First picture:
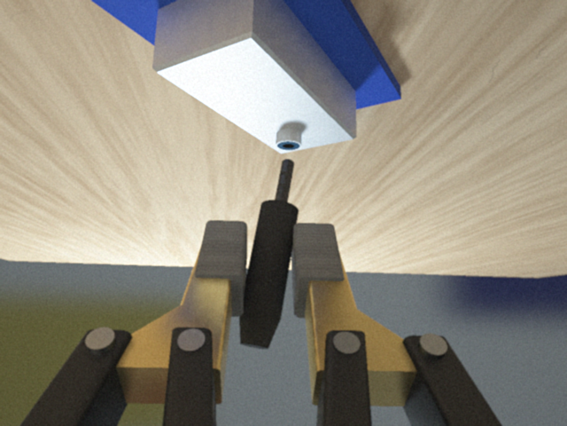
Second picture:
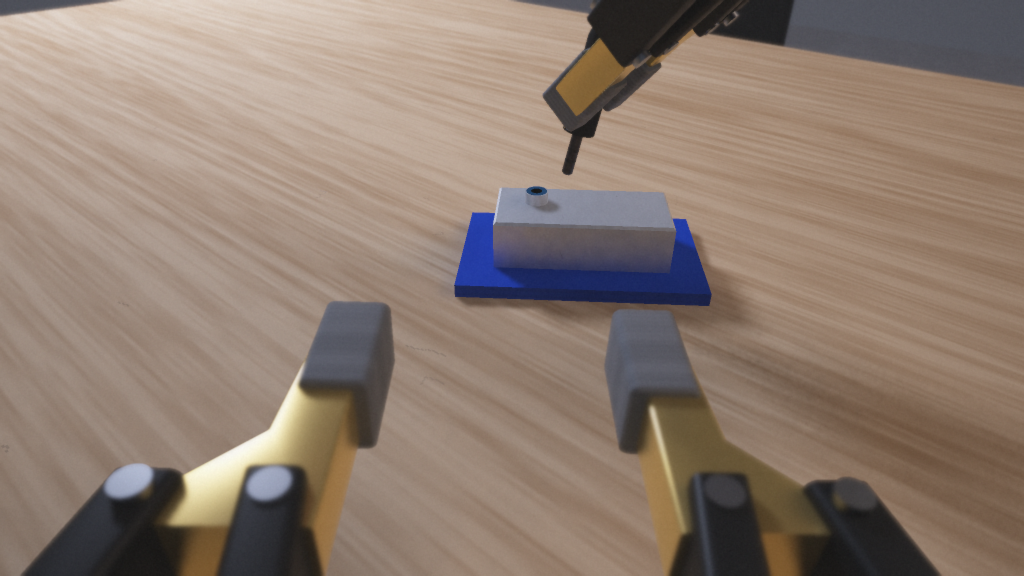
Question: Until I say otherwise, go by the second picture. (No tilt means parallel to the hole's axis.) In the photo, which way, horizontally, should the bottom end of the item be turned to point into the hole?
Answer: Right

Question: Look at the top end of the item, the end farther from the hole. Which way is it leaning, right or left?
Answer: Right

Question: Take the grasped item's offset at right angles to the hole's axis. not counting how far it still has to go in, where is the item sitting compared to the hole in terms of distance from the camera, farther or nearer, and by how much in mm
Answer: nearer, 5.5 mm

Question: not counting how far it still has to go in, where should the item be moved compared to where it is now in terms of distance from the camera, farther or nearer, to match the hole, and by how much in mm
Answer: farther, 5.5 mm

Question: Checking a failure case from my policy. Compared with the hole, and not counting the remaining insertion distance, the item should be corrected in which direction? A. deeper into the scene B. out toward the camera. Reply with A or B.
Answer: A

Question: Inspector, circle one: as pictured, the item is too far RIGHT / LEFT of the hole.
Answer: Right

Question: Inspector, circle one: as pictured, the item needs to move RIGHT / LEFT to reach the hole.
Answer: Left

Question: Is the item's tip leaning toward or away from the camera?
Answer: It's leaning toward the camera.

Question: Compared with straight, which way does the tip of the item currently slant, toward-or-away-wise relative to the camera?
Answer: Toward the camera
